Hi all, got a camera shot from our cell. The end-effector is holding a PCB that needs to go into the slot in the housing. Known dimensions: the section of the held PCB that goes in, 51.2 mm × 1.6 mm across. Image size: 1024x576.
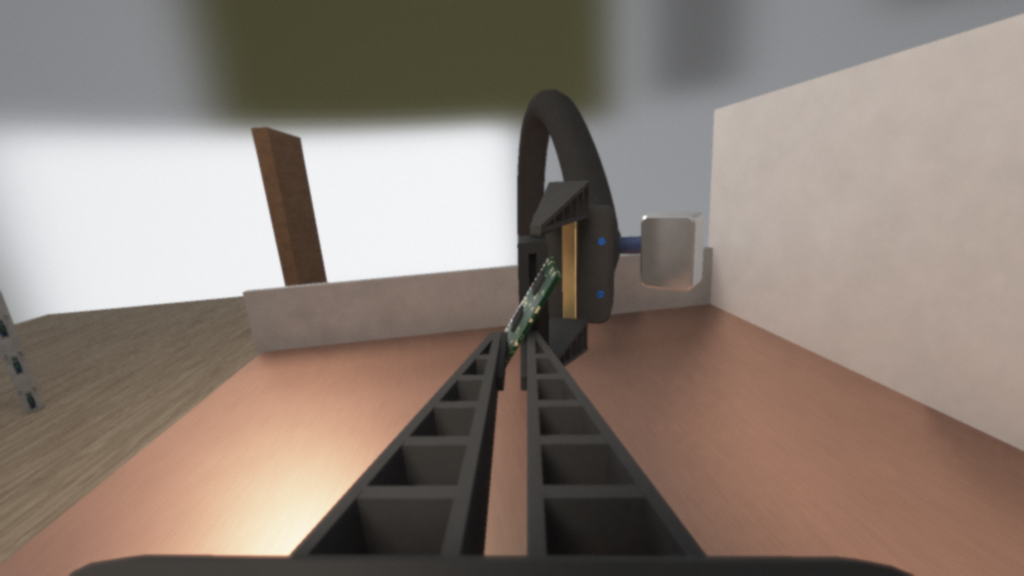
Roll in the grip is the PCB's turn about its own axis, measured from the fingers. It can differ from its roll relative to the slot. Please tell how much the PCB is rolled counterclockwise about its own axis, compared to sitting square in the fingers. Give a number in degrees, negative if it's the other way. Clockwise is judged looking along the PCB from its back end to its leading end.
-31
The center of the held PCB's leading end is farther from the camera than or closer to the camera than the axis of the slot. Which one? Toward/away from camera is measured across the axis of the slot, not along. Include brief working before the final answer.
Leading end at [516, 314], slot at [534, 318]
Gap along the axis ≈ 12.3 mm
Pushed straight in, it lands at [517, 305]
Its miss has a component of 12.7 px closer to the camera
Scale that way ≈ 2.36 px/mm
Offset = 12.7 / 2.36 = 5.4 mm
Answer: Closer
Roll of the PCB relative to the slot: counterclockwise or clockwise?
Clockwise
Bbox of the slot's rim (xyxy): [529, 254, 538, 377]
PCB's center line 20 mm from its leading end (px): [515, 333]
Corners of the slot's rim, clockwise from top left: [529, 254], [536, 254], [538, 377], [532, 377]
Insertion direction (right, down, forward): [0.04, -0.24, 0.97]
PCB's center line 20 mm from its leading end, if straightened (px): [515, 333]
